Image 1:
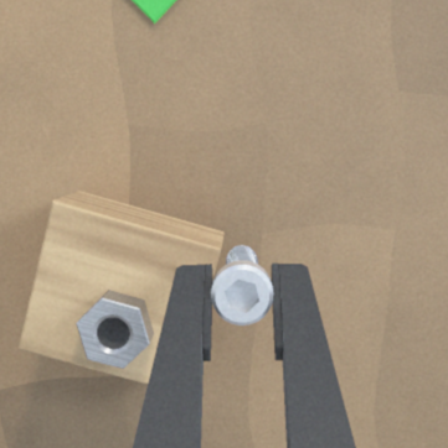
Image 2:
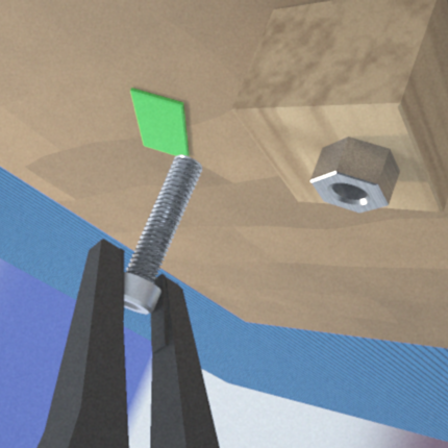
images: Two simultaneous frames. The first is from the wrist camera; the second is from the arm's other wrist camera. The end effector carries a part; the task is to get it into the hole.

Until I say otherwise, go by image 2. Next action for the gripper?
Shift the part 41 mm right and 5 mm to the far side. Then slide it straight in.

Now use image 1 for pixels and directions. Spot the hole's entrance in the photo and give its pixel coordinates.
[112, 334]

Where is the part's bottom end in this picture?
[241, 260]

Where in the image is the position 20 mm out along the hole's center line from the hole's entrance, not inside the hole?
[98, 356]

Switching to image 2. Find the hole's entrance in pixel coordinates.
[348, 194]

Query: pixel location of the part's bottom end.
[188, 162]

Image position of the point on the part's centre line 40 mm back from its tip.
[128, 303]

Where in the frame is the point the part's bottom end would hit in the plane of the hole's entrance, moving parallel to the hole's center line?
[201, 132]

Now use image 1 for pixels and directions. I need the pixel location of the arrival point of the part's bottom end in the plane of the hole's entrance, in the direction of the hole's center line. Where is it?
[241, 254]
